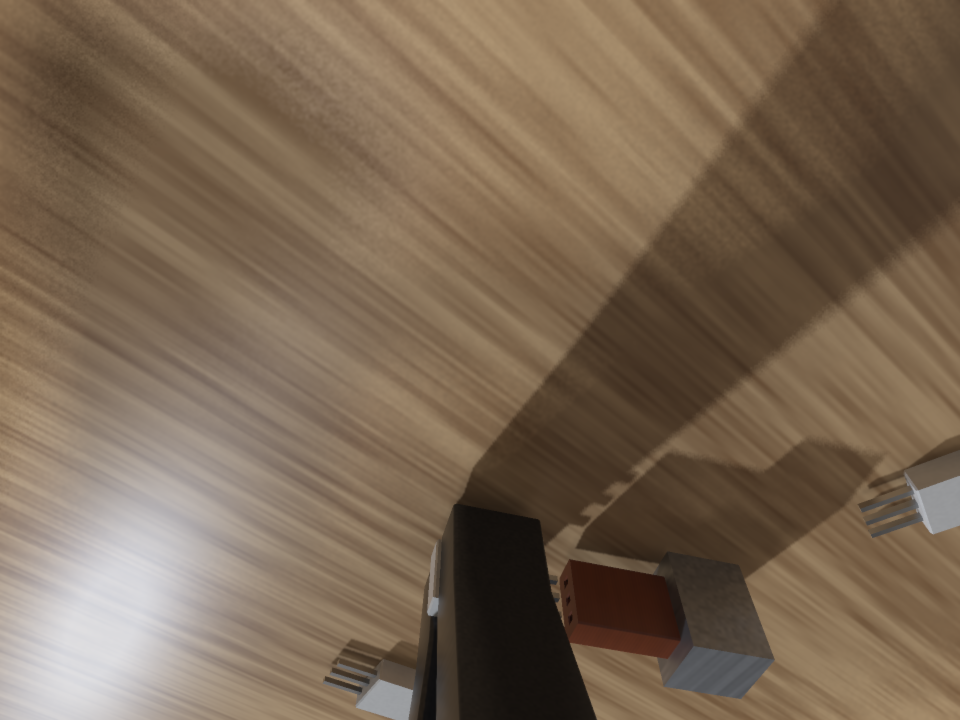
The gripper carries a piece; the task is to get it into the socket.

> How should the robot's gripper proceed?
It's lined up and straight, so push it straight in.
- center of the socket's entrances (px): (568, 599)
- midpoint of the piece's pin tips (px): (558, 597)
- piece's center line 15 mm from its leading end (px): (470, 582)
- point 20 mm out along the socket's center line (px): (450, 578)
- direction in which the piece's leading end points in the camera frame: [0.97, 0.22, 0.15]
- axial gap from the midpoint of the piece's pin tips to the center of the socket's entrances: 1.6 mm
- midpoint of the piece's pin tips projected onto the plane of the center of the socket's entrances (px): (567, 599)
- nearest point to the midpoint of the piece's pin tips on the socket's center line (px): (558, 597)
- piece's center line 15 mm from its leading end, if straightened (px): (470, 582)
